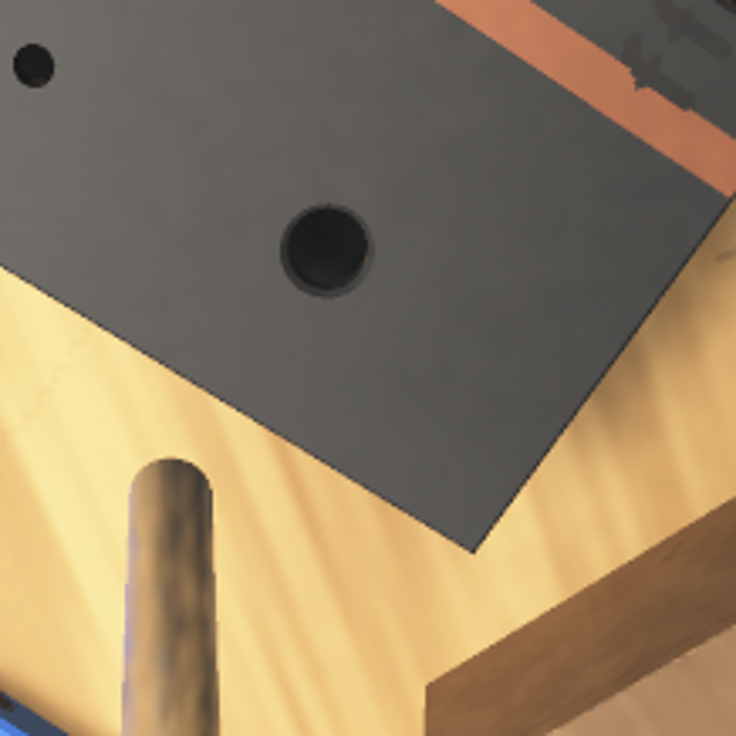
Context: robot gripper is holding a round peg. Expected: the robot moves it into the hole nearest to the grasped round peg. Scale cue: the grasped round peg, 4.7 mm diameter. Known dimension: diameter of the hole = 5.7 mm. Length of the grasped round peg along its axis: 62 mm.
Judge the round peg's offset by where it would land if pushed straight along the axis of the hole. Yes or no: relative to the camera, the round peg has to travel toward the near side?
Yes
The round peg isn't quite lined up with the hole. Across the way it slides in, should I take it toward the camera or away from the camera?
toward
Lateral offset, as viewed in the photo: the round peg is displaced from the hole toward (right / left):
Left
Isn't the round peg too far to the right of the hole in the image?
No
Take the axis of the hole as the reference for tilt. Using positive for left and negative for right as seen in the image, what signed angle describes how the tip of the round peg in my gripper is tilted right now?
5°
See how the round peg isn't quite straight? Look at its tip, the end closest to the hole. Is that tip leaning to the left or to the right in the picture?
Left
